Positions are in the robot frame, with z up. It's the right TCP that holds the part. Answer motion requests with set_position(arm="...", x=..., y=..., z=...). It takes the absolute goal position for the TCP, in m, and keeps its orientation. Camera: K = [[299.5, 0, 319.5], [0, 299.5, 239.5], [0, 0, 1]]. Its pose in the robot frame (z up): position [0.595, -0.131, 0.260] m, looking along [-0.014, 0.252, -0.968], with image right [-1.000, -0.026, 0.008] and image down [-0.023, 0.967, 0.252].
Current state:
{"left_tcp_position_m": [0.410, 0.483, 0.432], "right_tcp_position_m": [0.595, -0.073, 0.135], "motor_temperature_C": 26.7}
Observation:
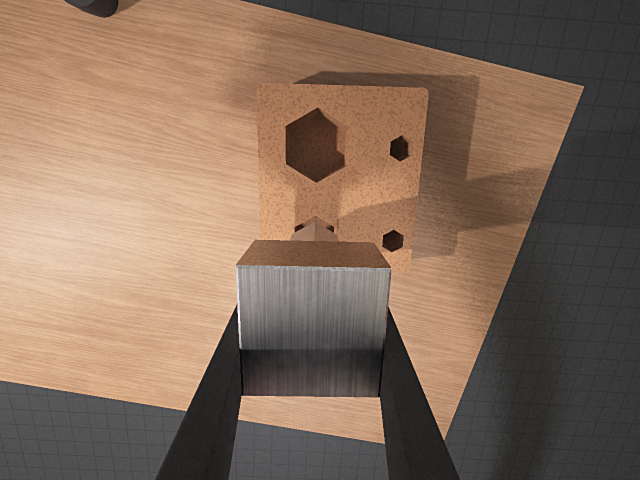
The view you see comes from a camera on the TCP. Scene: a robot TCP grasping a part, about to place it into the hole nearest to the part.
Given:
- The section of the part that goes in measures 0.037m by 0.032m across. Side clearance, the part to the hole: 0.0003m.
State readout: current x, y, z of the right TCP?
[0.595, -0.073, 0.135]
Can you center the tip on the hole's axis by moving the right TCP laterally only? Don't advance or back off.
set_position(arm="right", x=0.595, y=-0.073, z=0.135)
